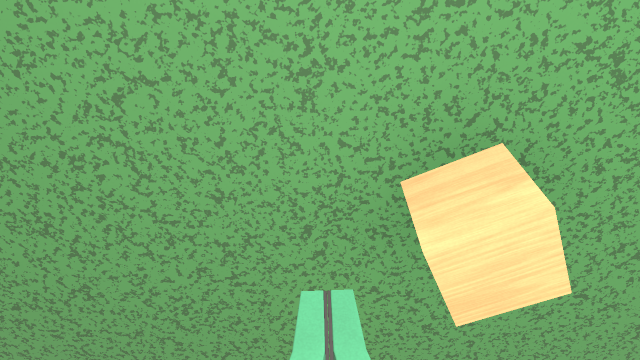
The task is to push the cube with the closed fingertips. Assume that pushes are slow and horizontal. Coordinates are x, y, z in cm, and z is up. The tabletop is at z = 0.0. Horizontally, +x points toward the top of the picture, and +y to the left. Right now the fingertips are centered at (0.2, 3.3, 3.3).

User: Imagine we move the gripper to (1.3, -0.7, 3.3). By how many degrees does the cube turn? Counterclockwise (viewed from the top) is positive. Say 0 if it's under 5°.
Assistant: 0

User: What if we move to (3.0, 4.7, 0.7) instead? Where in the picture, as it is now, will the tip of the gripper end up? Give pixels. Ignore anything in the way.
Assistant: (285, 187)

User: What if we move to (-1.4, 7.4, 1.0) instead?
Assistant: (220, 283)
